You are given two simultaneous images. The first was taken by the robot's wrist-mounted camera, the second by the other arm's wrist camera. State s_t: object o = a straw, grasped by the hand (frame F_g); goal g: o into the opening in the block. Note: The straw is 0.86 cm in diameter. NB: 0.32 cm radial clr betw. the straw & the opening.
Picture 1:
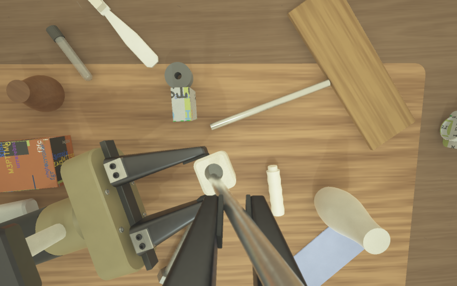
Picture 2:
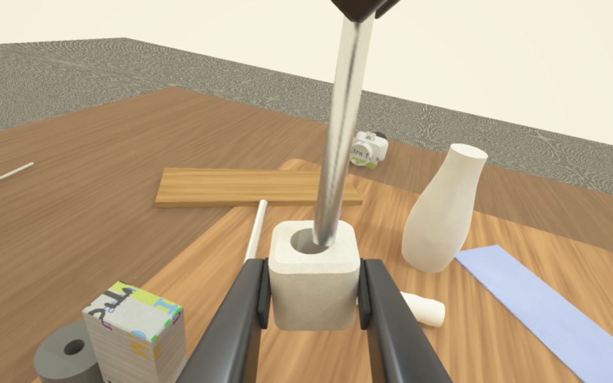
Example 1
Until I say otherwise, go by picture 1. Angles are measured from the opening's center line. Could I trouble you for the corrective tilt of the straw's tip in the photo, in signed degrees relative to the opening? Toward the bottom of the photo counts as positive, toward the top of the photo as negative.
+4°

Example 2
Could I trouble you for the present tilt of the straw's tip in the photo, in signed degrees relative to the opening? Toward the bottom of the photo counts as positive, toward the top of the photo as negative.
-4°

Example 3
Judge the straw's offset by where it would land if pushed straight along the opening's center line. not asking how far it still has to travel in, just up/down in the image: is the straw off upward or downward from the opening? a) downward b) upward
a

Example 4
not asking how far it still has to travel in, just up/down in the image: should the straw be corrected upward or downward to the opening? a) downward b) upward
b

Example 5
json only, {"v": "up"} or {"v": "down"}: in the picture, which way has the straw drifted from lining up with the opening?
{"v": "down"}

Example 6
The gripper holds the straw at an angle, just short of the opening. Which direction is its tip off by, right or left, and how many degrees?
Left, 12 degrees

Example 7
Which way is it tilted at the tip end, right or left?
left

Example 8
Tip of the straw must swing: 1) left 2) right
2
